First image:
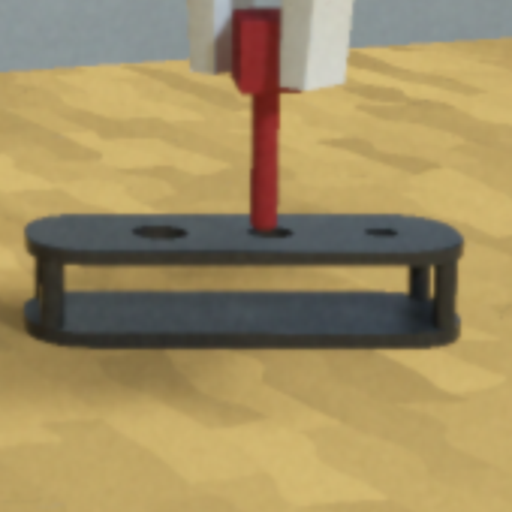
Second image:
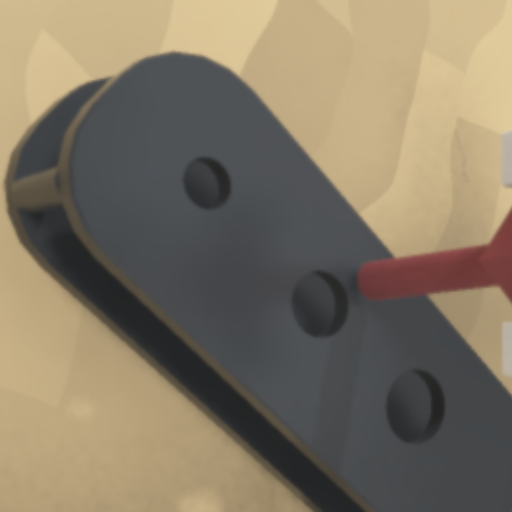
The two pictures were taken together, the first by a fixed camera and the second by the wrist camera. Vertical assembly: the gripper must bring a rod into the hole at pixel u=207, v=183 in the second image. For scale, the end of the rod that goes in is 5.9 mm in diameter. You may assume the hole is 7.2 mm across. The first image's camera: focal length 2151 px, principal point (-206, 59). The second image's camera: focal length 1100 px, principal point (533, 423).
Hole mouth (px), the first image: (381, 232)
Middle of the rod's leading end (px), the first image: (263, 227)
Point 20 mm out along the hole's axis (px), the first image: (384, 143)
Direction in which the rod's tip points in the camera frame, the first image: [0.03, 0.97, 0.24]
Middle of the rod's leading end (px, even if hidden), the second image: (369, 281)
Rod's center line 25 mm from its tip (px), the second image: (487, 265)
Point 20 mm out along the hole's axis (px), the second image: (288, 165)
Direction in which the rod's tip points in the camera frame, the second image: [-0.75, 0.00, 0.66]
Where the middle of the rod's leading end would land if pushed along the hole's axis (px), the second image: (357, 282)
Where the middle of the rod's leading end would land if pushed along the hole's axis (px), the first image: (263, 240)

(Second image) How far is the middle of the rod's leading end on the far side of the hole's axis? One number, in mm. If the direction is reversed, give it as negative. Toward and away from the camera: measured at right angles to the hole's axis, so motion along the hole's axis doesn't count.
22.1

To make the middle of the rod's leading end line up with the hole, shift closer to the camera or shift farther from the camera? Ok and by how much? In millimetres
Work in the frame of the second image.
Closer, 22.1 mm

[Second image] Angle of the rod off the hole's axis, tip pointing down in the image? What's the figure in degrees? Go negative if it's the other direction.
1

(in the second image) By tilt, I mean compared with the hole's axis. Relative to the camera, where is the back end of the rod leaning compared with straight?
Away from the camera

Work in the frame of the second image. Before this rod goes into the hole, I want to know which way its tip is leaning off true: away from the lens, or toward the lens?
Toward the lens

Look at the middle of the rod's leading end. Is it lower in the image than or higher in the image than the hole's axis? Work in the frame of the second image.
Lower

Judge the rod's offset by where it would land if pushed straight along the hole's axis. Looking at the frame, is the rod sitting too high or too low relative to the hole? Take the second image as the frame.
Too low

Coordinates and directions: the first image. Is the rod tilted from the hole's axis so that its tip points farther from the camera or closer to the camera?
Farther

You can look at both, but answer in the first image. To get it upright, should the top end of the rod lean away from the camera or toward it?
away
